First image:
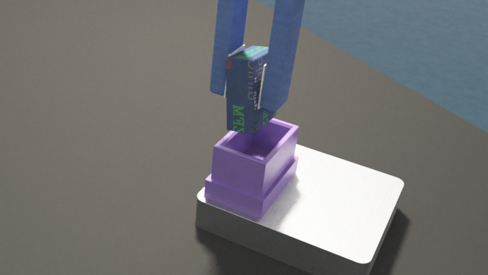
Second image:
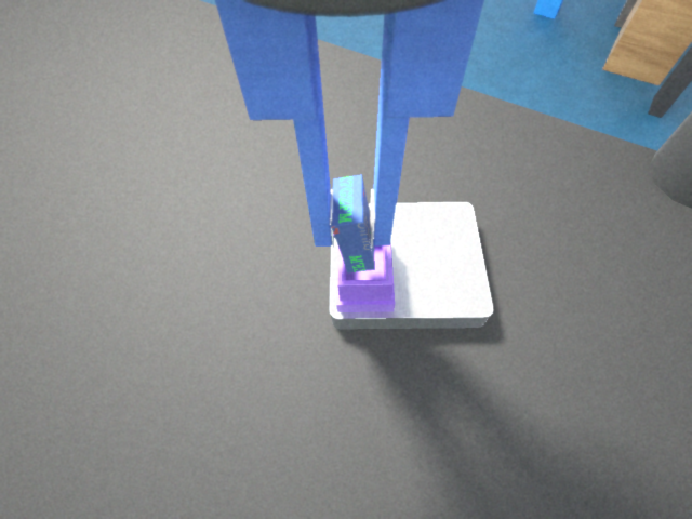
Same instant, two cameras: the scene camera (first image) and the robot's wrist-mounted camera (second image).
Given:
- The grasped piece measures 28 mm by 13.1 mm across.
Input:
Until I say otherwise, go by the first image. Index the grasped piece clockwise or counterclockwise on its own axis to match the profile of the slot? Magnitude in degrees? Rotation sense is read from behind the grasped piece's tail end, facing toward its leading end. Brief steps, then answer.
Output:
Across its leading end, its midline runs from [239, 121] to [264, 125]
Matched to the slot, that would run from [239, 121] to [264, 125]
So it's rolled about 0°
So: 0°
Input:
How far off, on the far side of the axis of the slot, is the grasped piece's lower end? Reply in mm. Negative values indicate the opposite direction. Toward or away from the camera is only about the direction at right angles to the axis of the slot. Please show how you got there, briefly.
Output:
The first image: leading end at [252, 123], slot at [258, 135]
The second image: leading end at [361, 248], slot at [364, 248]
Let g be the gap along the axis, d the offset away from the first image's camera, and s the offset to the right in the first image
s ≈ -3.7 mm
In the first image it looks 5.5 mm out along the axis: 0.86 g + 0.51 d = 5.5
In the second image it looks -0.1 mm out along the axis: 0.52 g + 0.79 d + 0.33 s = -0.1
Solving: g = 9.1 mm, d = -4.6 mm
So: -4.6
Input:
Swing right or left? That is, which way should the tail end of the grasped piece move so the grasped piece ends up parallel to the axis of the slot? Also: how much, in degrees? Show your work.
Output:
Leading end at [252, 123]
30 mm back along its center line: [252, 61]
If it were straight, that would be at [259, 65]
The difference has a component of 7.3 px left
At about 2.2 px/mm, that's 7.3 / 2.2 = 3.3 mm
Its tail end leans asin(3.3 / 30) = 6° that way, so its leading end points right
So: 6° right
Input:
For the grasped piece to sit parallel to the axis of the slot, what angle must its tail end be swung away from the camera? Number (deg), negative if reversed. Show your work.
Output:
If it were straight, the grasped piece would be seen about 61° from end-on
It's seen about 70° from end-on
Its tail end leans 70 - 61 = 9° away from the camera, so its leading end points toward the camera
So: -9
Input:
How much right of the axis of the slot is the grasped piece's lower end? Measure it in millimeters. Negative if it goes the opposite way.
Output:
-3.7
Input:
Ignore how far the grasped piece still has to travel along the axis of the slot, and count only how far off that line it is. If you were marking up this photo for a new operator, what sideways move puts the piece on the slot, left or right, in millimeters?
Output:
Right, 3.7 mm
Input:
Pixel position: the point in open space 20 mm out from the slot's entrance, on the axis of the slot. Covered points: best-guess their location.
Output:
[263, 99]
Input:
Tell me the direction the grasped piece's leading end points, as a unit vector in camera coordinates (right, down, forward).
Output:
[0.00, 0.93, 0.36]
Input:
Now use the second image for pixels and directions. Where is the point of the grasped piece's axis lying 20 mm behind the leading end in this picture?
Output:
[353, 221]
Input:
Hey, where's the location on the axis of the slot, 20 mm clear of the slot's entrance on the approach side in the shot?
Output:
[364, 225]
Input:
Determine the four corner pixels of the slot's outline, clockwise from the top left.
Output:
[344, 220], [383, 219], [386, 278], [344, 279]
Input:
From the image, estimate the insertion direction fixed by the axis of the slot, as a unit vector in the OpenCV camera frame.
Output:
[0.04, 0.50, 0.87]
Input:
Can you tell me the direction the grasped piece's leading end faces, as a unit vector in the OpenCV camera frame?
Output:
[0.20, 0.58, 0.79]
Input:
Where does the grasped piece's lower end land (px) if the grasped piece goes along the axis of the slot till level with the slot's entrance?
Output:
[361, 257]
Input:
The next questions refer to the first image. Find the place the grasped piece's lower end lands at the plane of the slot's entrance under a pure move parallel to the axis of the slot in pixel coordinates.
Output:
[250, 139]
